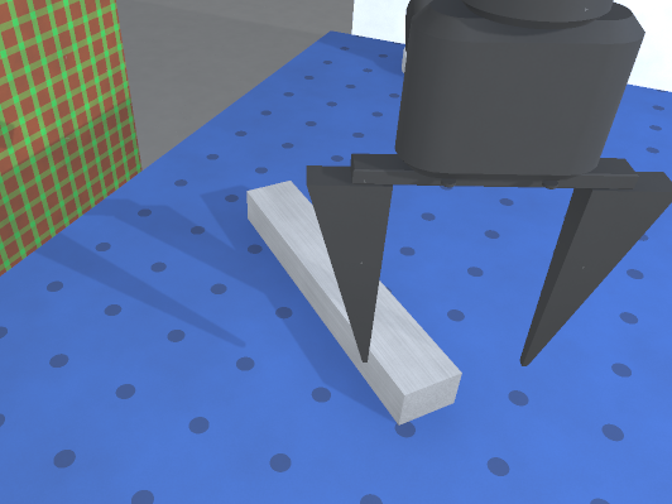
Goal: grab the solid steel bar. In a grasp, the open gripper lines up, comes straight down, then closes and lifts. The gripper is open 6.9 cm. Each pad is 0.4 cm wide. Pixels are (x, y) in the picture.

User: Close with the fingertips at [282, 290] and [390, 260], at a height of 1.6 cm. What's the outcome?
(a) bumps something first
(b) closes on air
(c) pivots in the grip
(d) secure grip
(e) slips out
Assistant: d
